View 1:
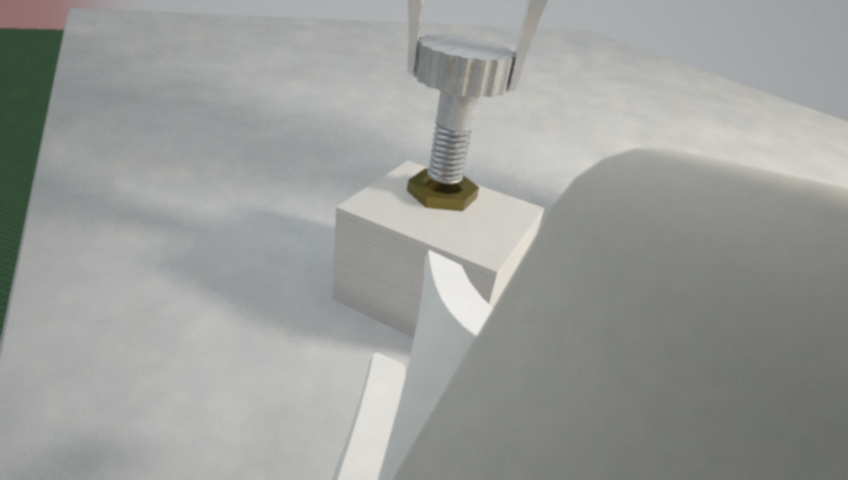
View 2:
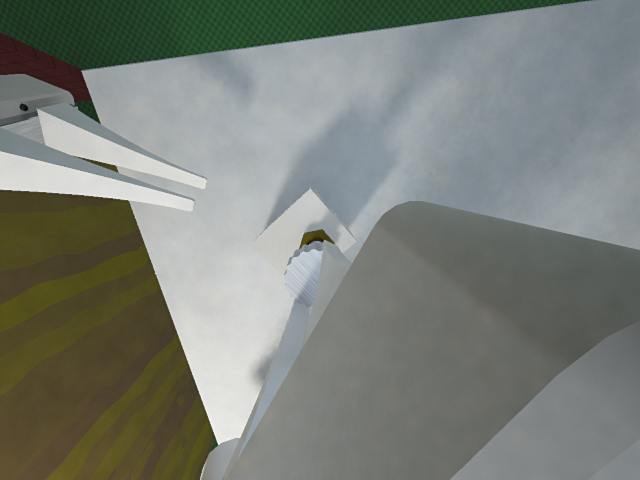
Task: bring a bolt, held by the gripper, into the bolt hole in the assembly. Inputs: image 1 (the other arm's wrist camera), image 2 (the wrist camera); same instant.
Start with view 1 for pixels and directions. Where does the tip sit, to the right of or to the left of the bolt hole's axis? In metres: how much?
left, 0.0001 m
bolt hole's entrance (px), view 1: (443, 183)
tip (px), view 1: (445, 176)
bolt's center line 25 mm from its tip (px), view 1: (452, 133)
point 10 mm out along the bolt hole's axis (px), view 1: (446, 167)
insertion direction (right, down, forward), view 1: [-0.13, 0.83, 0.54]
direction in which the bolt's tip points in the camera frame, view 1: [-0.13, 0.83, 0.54]
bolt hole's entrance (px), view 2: (316, 248)
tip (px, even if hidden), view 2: (316, 249)
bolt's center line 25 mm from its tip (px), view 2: (316, 258)
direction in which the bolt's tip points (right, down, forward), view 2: [-0.01, -0.28, 0.96]
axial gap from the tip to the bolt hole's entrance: 0.0046 m
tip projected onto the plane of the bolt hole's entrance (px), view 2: (316, 248)
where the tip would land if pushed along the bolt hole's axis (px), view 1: (443, 183)
